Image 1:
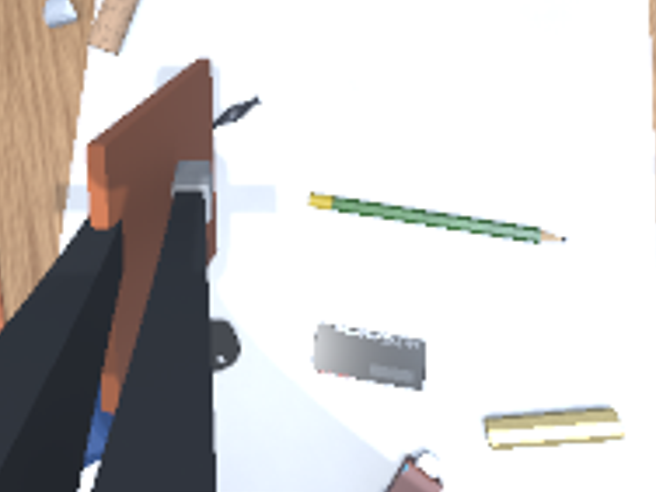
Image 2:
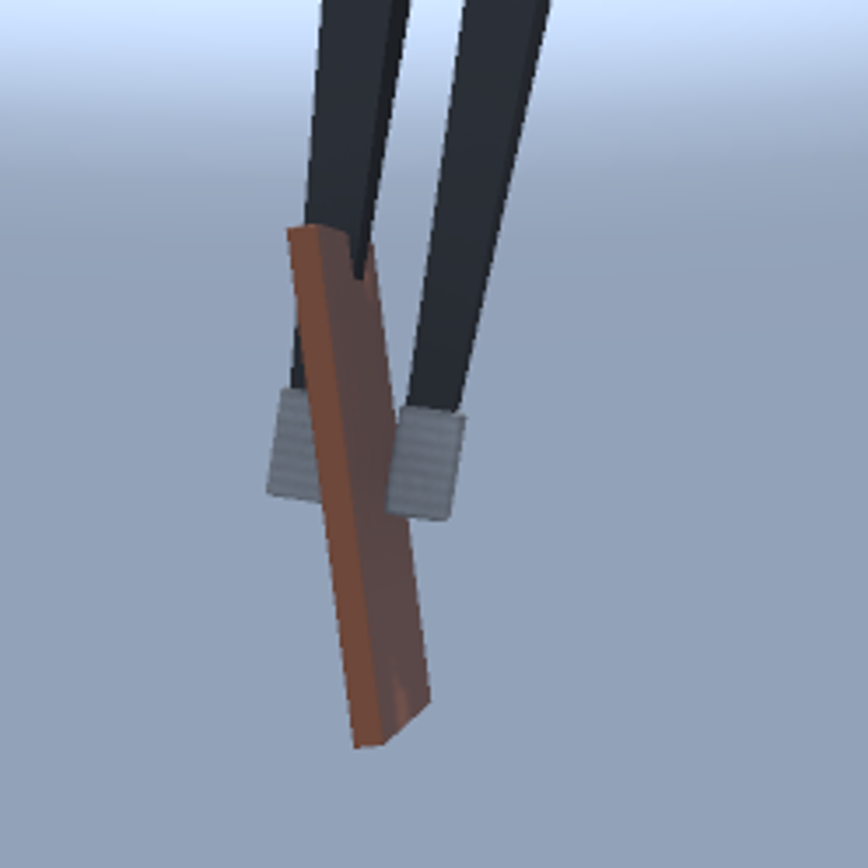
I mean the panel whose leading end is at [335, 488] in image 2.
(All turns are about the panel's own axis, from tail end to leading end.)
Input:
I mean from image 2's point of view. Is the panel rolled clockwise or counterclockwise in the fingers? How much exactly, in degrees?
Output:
Counterclockwise, 16°
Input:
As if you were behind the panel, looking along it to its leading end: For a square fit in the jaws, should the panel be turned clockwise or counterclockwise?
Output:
Counterclockwise
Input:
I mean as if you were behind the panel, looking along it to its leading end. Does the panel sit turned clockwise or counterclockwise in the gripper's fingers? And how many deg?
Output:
Clockwise, 16°
